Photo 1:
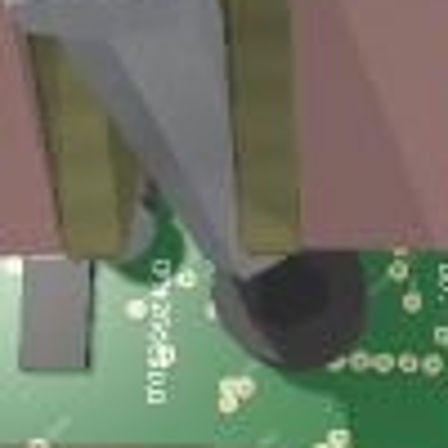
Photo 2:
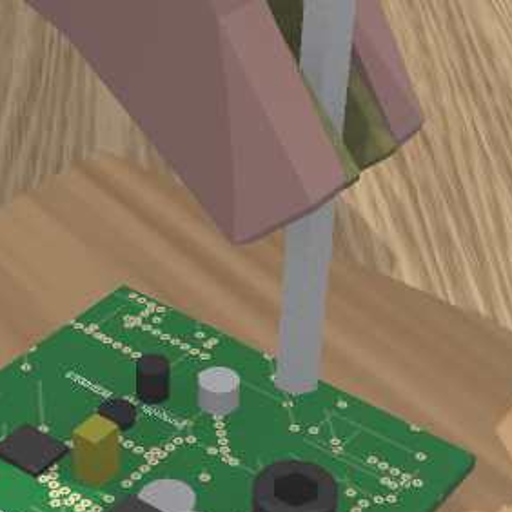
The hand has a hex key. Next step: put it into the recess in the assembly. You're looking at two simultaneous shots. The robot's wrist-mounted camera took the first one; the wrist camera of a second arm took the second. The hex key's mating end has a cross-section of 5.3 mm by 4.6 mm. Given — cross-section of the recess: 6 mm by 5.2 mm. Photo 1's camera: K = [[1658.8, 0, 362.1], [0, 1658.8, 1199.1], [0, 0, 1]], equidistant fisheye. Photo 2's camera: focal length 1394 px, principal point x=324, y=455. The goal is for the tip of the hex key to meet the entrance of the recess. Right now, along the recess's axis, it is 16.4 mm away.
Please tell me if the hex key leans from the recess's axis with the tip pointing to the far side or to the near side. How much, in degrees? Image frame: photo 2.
near side, 2 degrees

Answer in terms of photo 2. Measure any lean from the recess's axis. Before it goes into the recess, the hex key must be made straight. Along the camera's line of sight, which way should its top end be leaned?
Toward the camera

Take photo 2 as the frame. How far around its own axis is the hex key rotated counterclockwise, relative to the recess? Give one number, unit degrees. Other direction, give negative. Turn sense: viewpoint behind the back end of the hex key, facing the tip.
2

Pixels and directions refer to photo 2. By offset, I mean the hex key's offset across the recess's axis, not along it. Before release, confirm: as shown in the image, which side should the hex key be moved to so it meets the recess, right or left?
Right
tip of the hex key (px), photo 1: x=245, y=237
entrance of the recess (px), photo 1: x=288, y=288
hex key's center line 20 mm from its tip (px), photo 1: x=208, y=159
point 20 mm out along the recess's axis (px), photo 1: x=254, y=237
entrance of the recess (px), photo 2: x=295, y=489
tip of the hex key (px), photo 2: x=296, y=383
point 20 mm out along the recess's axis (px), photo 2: x=307, y=355
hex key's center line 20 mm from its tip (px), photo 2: x=310, y=225
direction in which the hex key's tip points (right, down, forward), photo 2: [-0.08, 0.76, 0.64]
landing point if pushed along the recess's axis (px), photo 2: x=287, y=491
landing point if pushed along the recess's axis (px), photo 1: x=274, y=279
